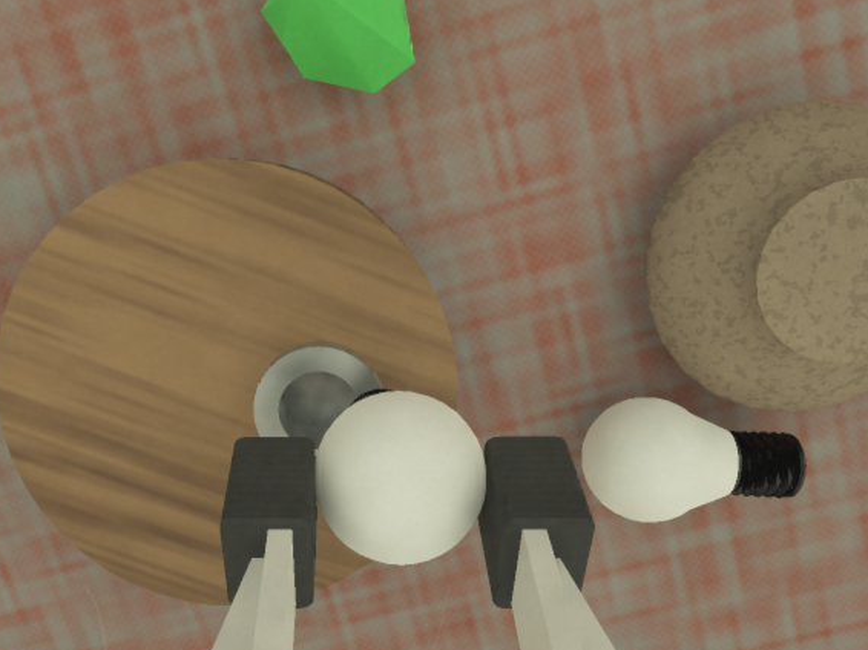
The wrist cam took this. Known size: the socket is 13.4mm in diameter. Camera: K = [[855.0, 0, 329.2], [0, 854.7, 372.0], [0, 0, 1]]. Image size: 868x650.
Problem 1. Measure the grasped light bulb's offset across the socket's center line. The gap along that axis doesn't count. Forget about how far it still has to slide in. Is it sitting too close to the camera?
No
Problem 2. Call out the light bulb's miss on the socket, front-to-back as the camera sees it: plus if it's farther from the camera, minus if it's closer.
+0.9 mm
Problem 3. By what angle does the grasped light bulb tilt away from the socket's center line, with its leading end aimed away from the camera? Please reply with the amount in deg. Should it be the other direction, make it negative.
1
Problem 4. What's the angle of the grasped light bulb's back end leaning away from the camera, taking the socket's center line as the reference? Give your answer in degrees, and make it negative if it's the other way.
-1
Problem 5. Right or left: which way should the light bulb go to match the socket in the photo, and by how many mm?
Left, 9.9 mm
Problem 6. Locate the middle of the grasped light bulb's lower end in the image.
(380, 422)
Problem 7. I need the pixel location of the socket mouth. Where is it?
(319, 411)
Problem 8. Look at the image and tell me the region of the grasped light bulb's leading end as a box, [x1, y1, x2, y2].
[344, 388, 416, 457]
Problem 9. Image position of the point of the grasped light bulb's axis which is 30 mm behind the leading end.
(403, 488)
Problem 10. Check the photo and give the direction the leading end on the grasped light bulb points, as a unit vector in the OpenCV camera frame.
[-0.04, -0.22, 0.98]
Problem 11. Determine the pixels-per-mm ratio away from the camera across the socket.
5.8
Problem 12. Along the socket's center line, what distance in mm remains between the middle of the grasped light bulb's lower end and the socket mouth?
4.0 mm
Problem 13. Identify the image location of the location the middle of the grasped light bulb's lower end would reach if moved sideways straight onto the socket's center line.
(318, 418)
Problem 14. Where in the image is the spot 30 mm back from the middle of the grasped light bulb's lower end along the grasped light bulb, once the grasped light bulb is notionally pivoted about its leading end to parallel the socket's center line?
(389, 493)
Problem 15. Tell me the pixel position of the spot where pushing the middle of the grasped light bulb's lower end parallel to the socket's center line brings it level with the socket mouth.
(379, 415)
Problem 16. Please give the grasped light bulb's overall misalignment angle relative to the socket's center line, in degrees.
4°
